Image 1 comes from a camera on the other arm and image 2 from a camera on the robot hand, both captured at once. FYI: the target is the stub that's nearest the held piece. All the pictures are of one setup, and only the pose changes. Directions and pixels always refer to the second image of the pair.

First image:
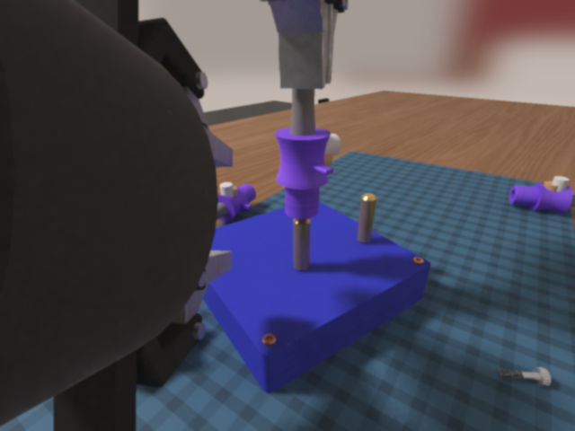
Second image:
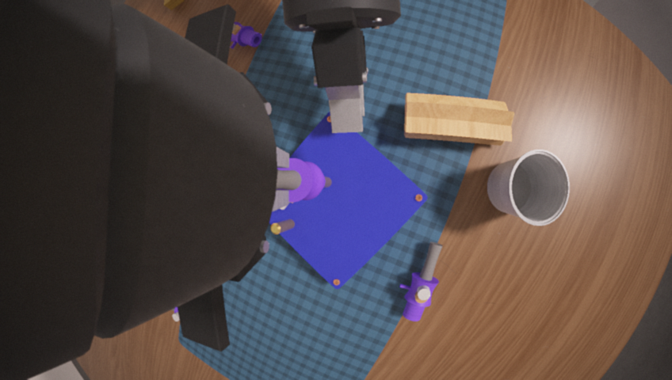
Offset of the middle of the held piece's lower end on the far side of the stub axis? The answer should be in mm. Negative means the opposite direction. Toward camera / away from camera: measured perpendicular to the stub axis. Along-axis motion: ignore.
0.0
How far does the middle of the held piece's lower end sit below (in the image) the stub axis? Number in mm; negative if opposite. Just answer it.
0.0

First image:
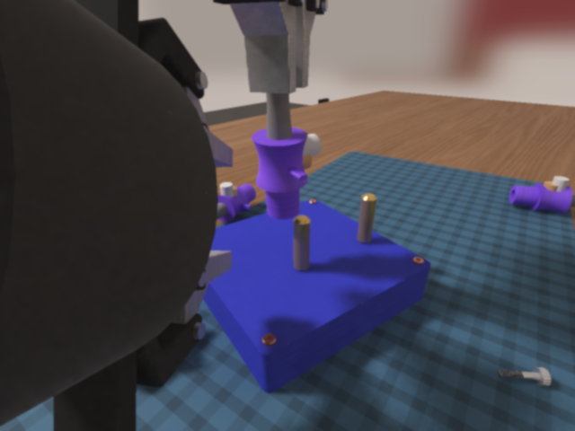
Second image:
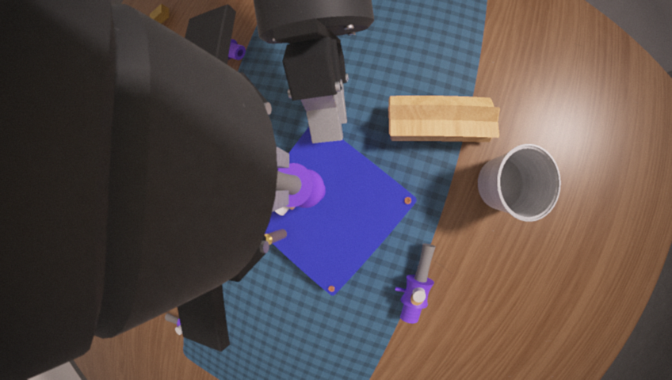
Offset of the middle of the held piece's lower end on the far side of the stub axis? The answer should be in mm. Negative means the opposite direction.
-9.2

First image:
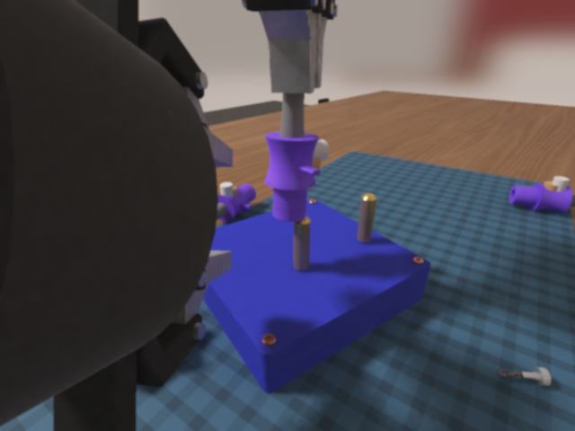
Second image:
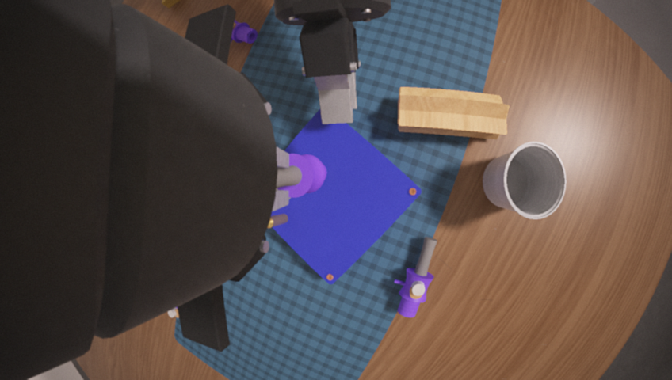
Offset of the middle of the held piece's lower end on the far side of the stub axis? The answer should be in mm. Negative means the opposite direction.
-5.7
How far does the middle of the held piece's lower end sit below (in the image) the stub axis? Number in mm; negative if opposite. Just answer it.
-2.0
